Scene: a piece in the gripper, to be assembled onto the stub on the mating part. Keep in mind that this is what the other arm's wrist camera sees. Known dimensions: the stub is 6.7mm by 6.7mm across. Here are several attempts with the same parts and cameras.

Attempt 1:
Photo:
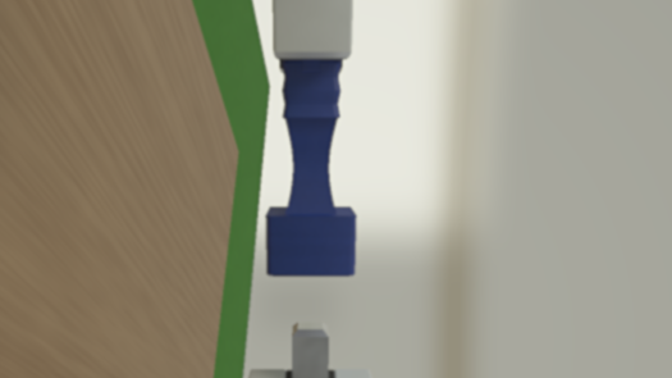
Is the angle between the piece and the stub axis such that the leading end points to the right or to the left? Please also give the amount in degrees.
0°
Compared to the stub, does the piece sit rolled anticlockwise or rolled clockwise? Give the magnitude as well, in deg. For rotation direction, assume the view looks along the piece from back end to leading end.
0°
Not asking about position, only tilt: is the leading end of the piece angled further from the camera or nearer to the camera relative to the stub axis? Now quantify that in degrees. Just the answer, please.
0°
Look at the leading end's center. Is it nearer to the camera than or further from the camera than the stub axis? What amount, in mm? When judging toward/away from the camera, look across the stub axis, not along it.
0.0 mm
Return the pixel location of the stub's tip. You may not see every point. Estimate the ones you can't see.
(310, 325)
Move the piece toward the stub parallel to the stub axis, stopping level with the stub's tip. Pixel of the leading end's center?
(310, 325)

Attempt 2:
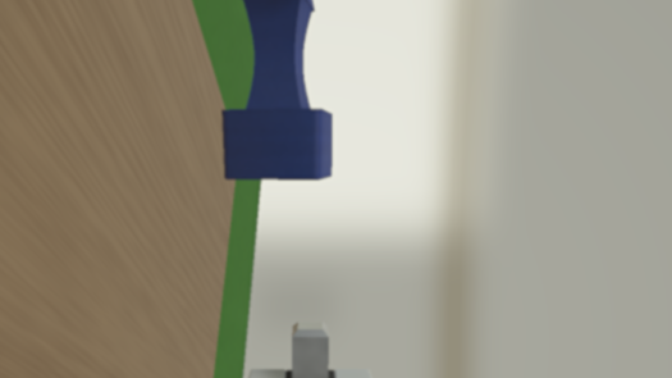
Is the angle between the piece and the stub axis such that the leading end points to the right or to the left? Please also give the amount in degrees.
0°
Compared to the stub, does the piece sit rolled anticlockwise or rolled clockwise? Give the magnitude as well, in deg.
10° clockwise
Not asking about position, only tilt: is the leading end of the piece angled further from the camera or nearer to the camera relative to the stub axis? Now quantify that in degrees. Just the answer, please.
1° nearer
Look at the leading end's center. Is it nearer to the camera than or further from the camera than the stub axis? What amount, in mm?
6.1 mm nearer
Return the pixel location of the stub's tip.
(310, 325)
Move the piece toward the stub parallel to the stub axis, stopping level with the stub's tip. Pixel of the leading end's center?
(282, 336)

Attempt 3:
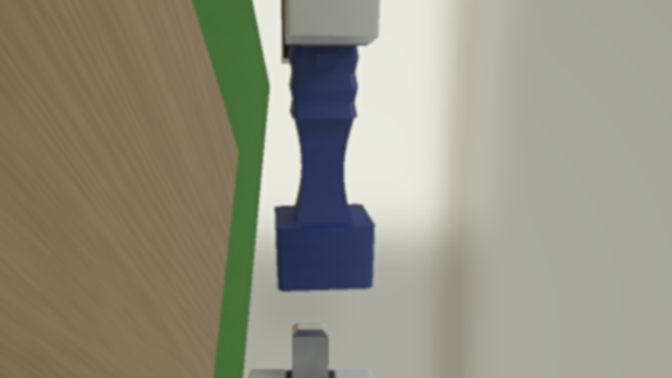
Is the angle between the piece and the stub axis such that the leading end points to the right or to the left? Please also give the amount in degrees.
1° right
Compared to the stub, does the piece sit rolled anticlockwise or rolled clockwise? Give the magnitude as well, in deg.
3° anticlockwise
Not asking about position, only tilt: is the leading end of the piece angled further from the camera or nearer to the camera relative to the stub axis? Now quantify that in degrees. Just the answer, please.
7° further
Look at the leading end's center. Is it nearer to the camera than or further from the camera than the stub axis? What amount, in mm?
8.2 mm nearer
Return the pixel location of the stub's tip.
(310, 325)
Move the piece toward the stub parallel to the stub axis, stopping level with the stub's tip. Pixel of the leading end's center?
(321, 339)

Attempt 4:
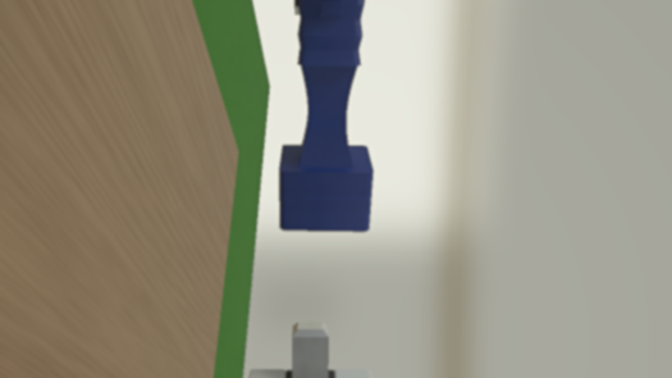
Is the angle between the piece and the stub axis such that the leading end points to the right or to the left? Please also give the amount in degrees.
1° left
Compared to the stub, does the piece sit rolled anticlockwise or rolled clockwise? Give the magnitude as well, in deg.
0°
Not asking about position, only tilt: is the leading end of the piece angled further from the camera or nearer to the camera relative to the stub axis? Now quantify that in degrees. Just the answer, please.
15° further
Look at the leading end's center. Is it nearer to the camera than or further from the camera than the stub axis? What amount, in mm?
0.2 mm further
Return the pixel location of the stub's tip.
(310, 325)
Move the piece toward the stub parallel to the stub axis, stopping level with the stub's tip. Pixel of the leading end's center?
(322, 325)

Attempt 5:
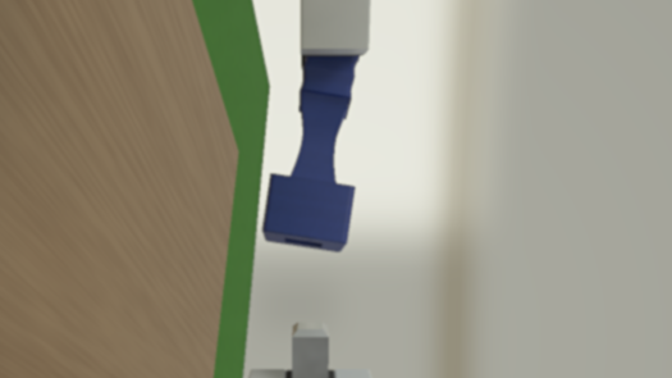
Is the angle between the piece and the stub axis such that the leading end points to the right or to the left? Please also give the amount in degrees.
8° left
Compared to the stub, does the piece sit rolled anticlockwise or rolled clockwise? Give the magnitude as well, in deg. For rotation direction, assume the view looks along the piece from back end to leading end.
0°
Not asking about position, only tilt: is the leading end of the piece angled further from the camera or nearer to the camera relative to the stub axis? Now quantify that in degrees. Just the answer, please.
16° nearer
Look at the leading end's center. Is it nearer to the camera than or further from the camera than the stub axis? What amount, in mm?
4.0 mm further
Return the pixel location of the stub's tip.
(310, 325)
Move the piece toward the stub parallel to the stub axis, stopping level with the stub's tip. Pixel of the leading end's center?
(303, 319)

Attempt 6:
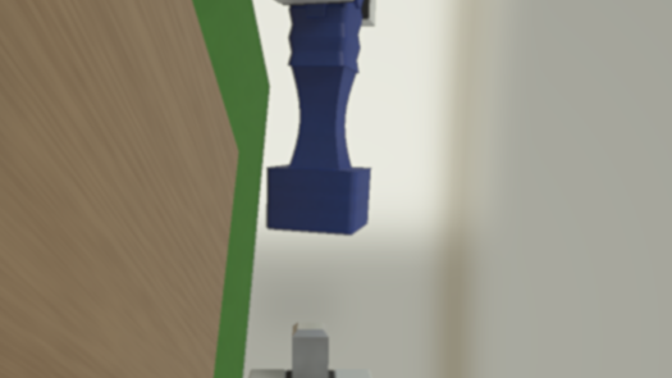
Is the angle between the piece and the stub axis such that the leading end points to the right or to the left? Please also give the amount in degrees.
2° left
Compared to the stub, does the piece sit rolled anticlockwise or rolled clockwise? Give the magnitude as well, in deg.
16° clockwise
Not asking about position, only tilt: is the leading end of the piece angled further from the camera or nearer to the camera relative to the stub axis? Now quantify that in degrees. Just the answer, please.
0°
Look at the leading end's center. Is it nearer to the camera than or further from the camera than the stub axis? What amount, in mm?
0.8 mm nearer
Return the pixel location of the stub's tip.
(310, 325)
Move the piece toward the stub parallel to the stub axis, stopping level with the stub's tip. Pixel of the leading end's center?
(318, 327)

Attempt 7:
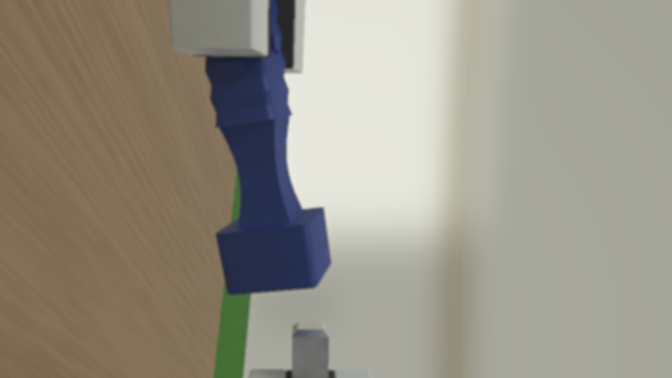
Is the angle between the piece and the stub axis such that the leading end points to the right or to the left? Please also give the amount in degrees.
8° right
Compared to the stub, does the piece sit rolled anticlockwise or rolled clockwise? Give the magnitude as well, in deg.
12° clockwise
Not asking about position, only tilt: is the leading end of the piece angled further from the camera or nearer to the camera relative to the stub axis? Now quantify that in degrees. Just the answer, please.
2° further
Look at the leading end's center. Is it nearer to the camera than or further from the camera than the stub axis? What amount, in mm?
7.5 mm nearer
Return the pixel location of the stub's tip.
(310, 325)
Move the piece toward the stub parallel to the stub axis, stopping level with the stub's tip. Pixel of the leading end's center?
(282, 338)

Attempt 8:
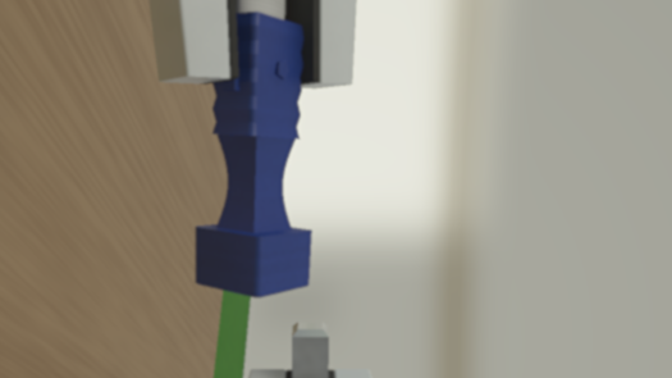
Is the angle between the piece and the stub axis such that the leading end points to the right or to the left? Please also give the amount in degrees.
3° left
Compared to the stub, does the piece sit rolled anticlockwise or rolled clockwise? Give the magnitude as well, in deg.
36° clockwise
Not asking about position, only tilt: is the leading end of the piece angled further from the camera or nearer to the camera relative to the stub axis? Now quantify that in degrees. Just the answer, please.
1° nearer
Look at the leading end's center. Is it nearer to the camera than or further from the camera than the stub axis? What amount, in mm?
1.0 mm nearer
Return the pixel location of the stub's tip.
(310, 325)
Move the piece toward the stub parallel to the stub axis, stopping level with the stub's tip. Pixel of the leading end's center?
(254, 327)
